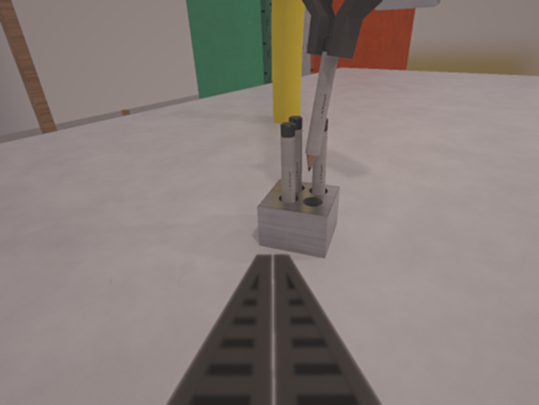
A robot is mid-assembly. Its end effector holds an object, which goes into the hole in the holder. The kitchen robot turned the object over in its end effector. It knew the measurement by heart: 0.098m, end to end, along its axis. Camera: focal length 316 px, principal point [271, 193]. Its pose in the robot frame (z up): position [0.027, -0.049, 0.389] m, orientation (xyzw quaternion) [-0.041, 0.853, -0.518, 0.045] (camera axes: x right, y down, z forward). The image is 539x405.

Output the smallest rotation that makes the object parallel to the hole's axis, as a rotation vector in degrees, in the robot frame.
[-6, 9, 0]
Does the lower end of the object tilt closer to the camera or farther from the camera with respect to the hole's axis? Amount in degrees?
6 degrees closer
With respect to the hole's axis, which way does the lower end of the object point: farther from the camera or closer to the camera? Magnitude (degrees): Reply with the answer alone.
6 degrees closer
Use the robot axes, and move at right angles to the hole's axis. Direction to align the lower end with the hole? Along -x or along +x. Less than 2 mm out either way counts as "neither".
-x
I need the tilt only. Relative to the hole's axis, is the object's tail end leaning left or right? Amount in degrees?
9 degrees right
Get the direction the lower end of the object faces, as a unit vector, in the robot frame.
[0.15, 0.11, -0.98]
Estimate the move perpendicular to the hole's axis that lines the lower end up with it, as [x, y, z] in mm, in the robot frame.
[-3.7, 4.0, 0.0]
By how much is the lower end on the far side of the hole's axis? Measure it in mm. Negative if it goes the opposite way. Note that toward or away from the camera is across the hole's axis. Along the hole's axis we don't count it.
4
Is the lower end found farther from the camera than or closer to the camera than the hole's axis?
farther
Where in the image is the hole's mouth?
[312, 201]
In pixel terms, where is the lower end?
[308, 171]
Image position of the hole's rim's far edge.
[312, 196]
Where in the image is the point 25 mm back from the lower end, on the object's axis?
[314, 140]
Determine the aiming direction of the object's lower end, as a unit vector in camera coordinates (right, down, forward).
[-0.13, 0.92, 0.37]
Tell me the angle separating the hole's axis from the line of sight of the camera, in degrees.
61
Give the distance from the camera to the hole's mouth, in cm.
26.5 cm
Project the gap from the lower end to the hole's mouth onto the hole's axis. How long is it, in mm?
26 mm
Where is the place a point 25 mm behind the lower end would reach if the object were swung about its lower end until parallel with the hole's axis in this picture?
[309, 141]
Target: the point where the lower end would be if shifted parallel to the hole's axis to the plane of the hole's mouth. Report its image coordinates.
[308, 199]
